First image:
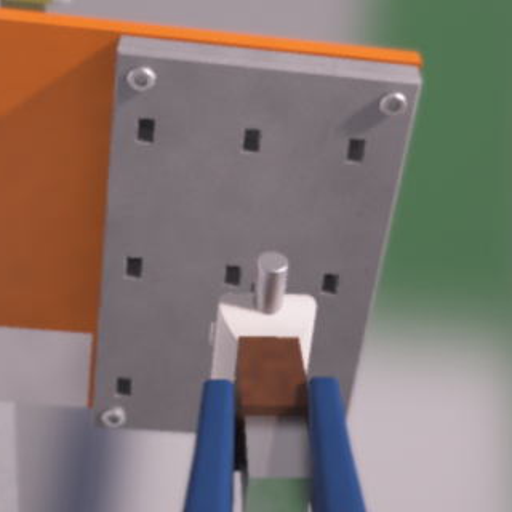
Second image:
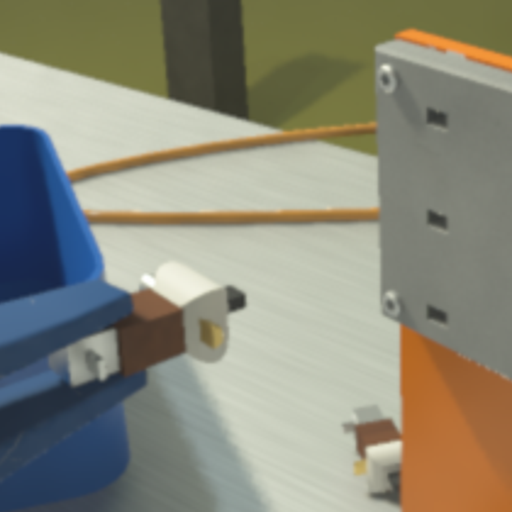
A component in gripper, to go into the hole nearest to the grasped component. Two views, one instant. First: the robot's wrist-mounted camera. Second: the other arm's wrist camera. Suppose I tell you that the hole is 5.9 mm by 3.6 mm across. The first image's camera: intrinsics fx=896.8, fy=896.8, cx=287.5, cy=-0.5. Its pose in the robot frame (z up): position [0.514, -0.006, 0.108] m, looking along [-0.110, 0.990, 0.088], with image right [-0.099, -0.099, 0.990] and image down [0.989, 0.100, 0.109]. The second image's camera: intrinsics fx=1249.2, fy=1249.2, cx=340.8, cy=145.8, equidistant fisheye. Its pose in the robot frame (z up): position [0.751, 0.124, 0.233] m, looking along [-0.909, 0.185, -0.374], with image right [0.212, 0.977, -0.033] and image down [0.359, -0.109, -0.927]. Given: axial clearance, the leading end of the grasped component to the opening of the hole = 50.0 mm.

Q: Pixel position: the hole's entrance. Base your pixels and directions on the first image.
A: (251,141)

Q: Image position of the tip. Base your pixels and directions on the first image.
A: (258,294)

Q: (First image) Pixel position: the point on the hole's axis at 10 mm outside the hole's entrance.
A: (251,167)

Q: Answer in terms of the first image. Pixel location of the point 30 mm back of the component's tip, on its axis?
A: (272,445)

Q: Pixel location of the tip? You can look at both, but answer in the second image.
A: (239,295)

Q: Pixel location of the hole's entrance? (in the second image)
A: (436,221)

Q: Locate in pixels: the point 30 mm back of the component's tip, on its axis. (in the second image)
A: (100,342)

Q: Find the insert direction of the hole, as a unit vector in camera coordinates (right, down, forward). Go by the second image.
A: [0.75, -0.27, 0.61]

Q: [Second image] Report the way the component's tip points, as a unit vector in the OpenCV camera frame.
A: [0.77, -0.21, 0.60]

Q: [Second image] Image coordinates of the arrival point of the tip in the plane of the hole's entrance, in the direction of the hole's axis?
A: (428,214)

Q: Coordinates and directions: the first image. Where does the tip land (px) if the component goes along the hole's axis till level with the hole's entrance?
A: (256,132)

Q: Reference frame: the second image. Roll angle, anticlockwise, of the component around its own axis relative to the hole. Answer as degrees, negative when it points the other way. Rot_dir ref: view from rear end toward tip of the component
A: 1

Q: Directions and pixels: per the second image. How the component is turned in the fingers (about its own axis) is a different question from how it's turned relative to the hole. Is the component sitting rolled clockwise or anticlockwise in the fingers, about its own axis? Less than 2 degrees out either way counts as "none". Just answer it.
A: clockwise

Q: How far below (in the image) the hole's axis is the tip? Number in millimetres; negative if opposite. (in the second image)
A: -2

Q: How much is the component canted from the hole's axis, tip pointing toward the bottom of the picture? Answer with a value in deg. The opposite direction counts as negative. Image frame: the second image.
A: 4

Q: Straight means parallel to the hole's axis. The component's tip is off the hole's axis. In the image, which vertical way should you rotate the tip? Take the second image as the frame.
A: Up

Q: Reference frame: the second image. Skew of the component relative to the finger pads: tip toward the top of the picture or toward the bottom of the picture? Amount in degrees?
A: down, 3 degrees

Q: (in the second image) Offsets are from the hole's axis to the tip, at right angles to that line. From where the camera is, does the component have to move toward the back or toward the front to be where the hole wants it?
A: front

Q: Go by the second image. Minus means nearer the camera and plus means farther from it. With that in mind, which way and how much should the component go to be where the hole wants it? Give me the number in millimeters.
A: -2 mm

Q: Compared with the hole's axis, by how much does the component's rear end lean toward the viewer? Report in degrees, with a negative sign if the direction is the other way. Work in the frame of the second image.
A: 0

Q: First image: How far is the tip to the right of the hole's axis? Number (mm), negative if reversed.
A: 1

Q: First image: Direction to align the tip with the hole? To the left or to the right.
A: left
